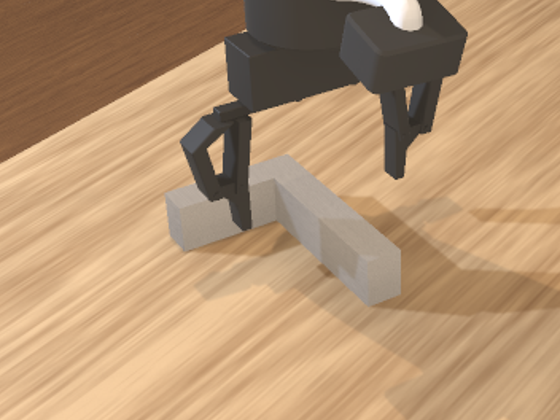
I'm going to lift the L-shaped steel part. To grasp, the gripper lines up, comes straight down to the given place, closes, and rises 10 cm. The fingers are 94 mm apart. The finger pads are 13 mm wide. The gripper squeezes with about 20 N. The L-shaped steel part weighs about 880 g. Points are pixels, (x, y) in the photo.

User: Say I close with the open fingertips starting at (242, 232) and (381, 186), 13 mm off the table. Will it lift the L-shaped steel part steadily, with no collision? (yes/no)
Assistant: yes
